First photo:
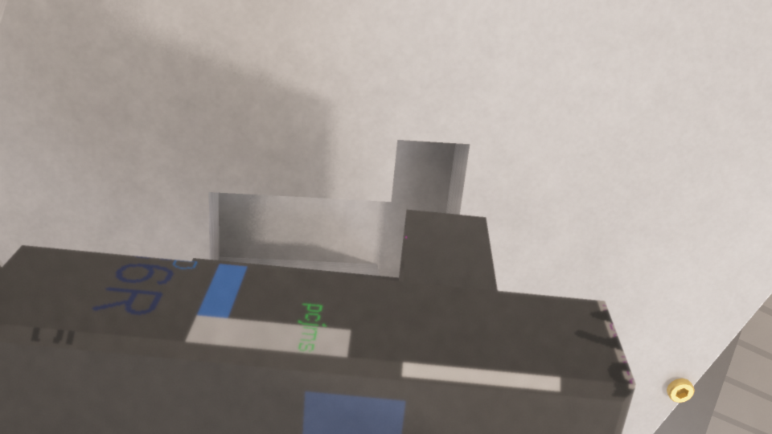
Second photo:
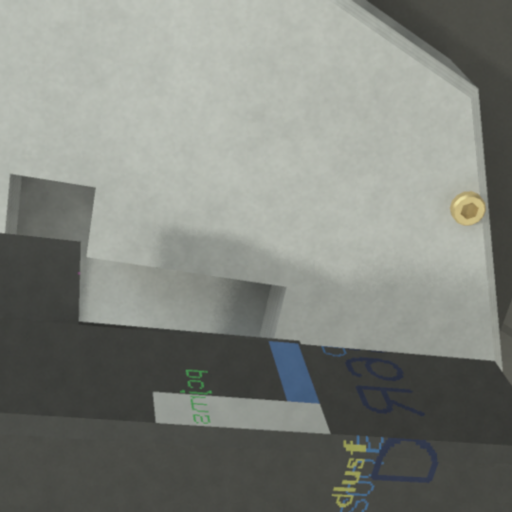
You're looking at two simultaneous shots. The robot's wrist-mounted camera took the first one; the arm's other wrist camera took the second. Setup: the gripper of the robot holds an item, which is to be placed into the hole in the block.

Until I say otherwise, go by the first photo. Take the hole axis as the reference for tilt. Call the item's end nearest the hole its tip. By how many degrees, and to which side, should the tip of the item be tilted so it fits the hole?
6° to the left
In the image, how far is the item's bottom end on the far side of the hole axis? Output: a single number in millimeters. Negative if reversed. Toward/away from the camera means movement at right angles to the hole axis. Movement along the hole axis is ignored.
1.7
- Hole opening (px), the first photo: (333, 250)
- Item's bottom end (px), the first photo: (331, 320)
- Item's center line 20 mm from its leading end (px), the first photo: (314, 415)
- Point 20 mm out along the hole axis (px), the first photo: (333, 321)
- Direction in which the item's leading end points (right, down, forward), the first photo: [0.04, -0.45, 0.89]
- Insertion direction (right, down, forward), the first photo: [-0.06, -0.46, 0.89]
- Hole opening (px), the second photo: (138, 322)
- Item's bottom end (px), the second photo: (134, 382)
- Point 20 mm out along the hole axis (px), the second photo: (130, 406)
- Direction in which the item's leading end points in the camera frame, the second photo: [-0.16, -0.46, 0.87]
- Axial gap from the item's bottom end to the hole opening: 17.2 mm
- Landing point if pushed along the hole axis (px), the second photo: (141, 312)
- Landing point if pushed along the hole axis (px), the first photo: (331, 259)
